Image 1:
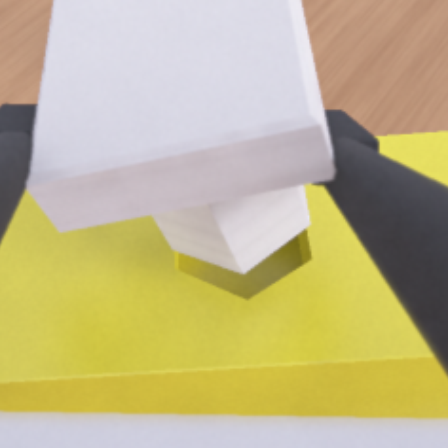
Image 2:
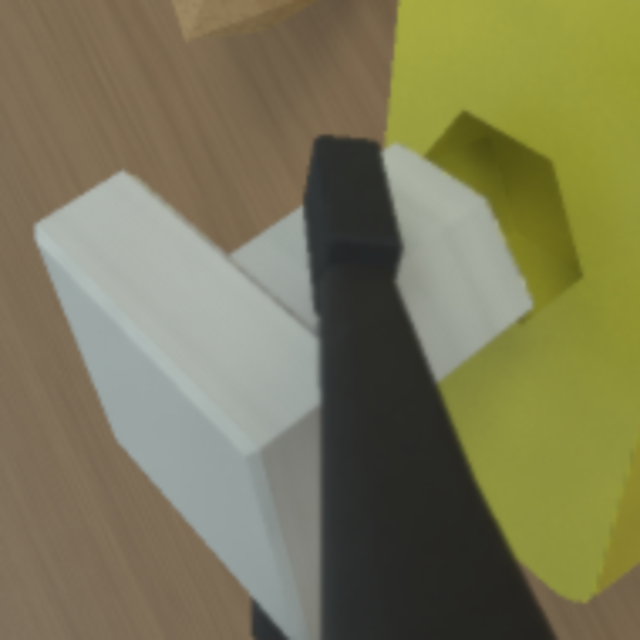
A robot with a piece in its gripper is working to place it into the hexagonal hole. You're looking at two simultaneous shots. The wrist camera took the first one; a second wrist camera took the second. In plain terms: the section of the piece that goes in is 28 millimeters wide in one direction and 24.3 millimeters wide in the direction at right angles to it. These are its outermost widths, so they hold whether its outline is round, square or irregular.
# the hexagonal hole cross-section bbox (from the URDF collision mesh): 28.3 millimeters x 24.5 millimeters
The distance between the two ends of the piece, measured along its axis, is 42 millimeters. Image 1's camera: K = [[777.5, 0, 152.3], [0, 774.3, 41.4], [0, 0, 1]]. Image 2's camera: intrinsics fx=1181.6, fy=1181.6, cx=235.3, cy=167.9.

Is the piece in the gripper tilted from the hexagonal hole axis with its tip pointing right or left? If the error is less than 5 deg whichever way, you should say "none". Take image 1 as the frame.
Right

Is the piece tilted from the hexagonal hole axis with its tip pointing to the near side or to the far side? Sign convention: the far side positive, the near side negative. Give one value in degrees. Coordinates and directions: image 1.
1

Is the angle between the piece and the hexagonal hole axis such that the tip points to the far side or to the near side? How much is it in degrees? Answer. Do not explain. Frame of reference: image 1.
Far side, 1 deg
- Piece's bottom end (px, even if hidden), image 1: [238, 206]
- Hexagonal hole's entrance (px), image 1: [239, 230]
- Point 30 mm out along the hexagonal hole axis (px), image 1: [234, 122]
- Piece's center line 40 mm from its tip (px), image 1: [167, 55]
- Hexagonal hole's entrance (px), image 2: [493, 218]
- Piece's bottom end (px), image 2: [450, 239]
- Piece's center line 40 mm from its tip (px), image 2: [184, 434]
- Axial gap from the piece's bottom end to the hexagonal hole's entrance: 7.4 mm
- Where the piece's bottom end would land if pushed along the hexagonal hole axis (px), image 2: [493, 218]
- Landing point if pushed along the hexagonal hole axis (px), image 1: [239, 230]
